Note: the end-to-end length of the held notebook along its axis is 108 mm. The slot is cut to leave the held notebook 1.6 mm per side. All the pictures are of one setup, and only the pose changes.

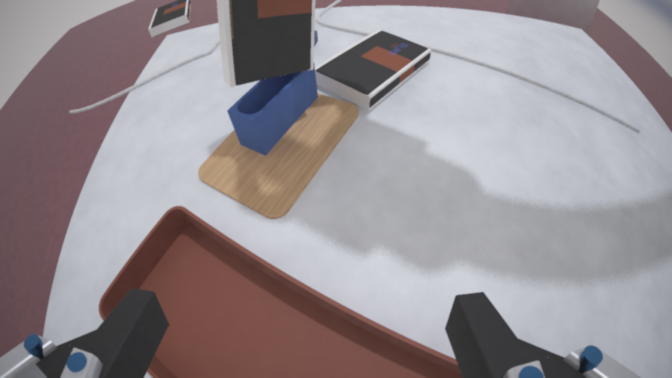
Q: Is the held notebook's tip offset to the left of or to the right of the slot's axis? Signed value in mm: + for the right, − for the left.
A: 0.1
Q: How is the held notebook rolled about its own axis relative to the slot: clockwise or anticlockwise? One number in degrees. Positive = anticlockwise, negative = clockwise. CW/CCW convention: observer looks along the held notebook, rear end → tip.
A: -25.1
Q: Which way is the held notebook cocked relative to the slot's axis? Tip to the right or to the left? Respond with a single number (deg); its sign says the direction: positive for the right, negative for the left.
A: -9.3
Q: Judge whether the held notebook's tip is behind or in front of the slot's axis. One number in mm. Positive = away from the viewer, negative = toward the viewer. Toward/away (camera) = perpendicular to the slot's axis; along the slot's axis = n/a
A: 0.4
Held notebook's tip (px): (270,74)
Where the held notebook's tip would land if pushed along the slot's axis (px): (272,83)
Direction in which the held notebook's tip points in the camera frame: [-0.05, 0.76, 0.65]
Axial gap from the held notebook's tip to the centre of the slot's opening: 9.1 mm

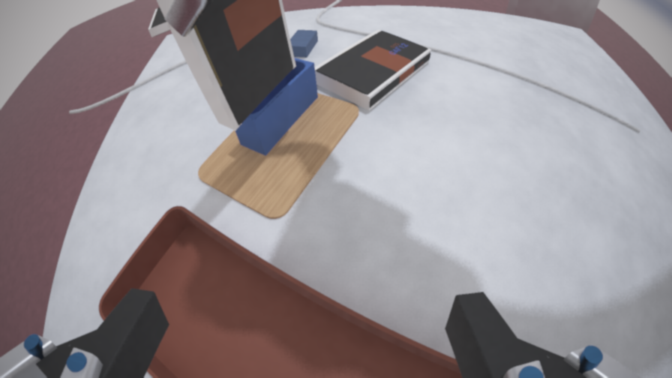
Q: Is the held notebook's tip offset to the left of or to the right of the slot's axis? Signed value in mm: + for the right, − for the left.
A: -10.8
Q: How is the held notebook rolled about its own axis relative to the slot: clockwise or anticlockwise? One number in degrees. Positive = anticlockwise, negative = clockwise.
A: -1.1
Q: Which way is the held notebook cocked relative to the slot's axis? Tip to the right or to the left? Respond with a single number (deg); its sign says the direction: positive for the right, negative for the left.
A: 3.2
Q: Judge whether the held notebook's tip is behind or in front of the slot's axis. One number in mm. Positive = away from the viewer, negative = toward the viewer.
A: -24.2
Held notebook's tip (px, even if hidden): (259,91)
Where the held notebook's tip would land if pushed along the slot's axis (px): (263,106)
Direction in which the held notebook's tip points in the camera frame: [0.07, 0.48, 0.87]
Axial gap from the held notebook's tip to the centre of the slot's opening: 13.1 mm

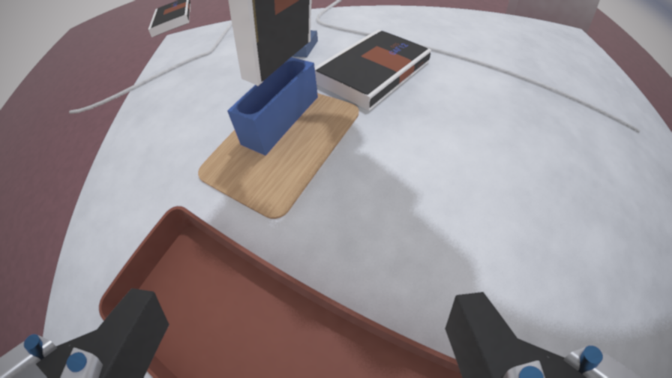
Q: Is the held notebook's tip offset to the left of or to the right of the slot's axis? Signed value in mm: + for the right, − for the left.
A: 8.4
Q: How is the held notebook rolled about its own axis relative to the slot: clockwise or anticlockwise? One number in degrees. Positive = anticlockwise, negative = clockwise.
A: 0.0
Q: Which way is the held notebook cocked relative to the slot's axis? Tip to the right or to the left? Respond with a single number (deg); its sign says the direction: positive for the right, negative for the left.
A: -5.6
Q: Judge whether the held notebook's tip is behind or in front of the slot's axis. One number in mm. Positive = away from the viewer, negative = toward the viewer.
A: 11.9
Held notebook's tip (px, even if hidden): (278,57)
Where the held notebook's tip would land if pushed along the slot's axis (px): (281,73)
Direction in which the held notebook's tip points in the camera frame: [-0.07, 0.50, 0.86]
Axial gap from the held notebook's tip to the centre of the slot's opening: 15.0 mm

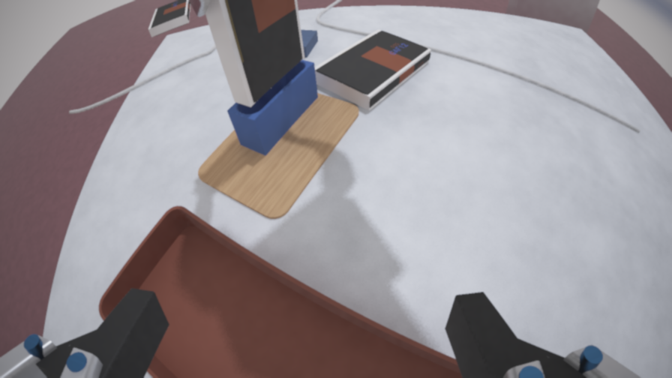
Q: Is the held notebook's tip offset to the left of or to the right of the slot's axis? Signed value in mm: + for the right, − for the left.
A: 0.6
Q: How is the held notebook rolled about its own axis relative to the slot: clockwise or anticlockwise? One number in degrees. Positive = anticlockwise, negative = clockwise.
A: 0.0
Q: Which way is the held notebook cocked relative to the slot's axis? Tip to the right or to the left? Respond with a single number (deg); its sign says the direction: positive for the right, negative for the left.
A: 0.2
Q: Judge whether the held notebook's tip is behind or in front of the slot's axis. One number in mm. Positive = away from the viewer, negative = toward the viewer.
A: -0.5
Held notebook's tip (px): (271,77)
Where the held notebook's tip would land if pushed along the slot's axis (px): (273,84)
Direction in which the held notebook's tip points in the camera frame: [0.05, 0.56, 0.83]
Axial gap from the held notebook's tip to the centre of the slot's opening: 6.6 mm
